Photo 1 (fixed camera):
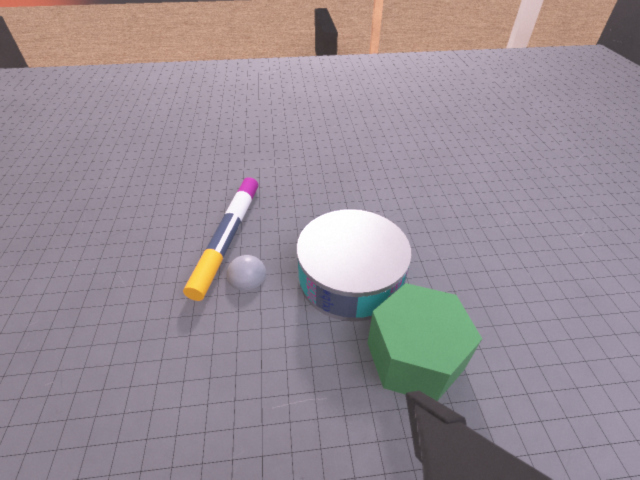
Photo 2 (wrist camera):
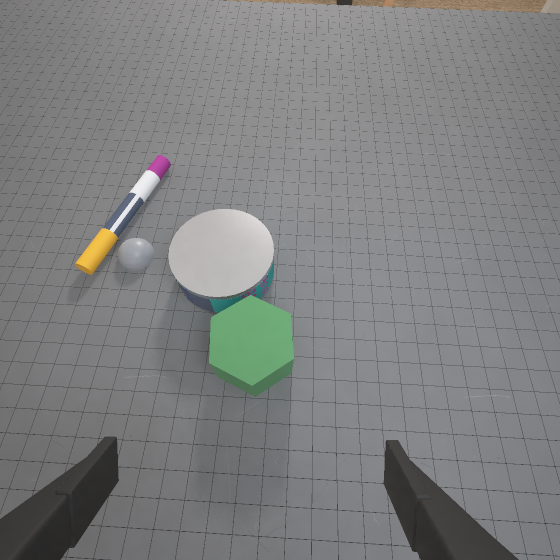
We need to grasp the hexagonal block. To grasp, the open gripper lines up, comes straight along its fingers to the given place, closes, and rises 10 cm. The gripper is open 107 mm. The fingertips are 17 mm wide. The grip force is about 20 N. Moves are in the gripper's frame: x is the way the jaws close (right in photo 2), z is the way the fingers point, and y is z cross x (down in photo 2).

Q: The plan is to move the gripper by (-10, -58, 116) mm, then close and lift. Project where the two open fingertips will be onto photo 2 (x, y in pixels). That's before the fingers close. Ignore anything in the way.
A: (175, 281) and (326, 283)

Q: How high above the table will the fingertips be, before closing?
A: 54 mm

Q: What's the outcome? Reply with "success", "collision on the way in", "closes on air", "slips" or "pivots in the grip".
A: closes on air

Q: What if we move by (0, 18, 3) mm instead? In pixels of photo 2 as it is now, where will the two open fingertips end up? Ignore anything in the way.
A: (123, 495) and (380, 498)

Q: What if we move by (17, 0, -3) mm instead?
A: (158, 463) and (429, 466)

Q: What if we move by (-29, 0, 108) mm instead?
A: (146, 364) and (298, 365)

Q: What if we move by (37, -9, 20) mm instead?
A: (219, 415) and (454, 418)

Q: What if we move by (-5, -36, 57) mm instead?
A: (153, 333) and (348, 336)

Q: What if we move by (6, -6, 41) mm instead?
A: (164, 399) and (372, 401)

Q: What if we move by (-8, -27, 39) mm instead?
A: (135, 360) and (347, 363)

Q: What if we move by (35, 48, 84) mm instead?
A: (232, 448) and (395, 450)
